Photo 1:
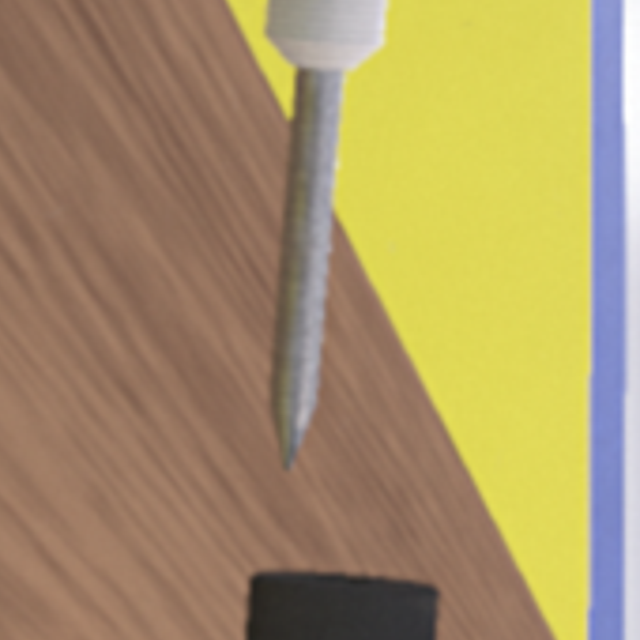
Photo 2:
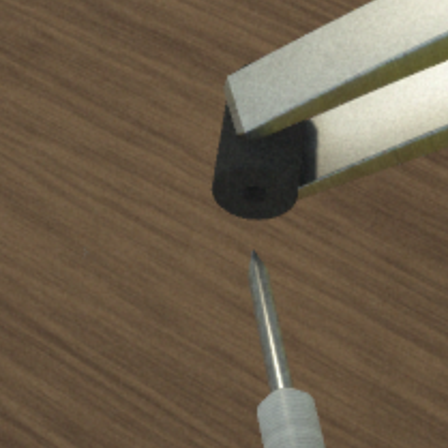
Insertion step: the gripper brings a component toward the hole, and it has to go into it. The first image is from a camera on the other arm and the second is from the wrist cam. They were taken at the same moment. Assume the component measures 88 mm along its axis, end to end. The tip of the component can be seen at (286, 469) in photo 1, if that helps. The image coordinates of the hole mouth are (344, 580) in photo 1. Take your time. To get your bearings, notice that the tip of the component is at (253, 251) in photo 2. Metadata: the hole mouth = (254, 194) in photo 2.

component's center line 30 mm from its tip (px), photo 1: (318, 83)
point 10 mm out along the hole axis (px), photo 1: (354, 450)
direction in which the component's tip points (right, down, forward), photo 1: [-0.10, 0.97, 0.23]
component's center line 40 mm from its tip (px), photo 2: (293, 444)
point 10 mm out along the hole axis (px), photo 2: (248, 240)
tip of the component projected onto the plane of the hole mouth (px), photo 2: (257, 214)
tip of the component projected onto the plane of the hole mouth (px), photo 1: (279, 573)

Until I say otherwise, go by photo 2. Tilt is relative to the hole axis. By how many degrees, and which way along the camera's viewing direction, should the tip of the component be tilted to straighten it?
8° toward the camera

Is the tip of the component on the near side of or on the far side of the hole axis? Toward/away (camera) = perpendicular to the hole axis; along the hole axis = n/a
far side

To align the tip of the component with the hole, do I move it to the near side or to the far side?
near side

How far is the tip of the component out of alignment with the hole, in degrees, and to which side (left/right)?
13 degrees, left

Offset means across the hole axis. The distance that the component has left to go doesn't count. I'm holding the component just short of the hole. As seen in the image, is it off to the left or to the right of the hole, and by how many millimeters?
To the right, 1.0 mm

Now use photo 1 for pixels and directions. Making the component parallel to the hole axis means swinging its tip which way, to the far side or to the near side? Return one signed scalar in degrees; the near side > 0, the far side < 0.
15

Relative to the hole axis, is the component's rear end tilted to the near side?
yes

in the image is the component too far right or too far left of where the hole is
too far left

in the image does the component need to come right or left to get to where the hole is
right
